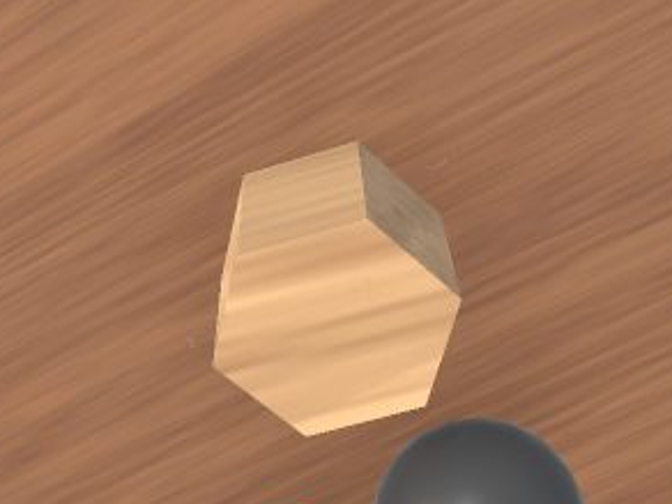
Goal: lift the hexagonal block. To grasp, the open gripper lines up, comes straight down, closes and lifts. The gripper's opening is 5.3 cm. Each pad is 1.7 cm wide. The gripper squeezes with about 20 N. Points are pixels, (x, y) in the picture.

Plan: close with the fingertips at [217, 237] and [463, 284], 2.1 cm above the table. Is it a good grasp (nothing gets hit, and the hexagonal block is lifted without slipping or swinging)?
Yes
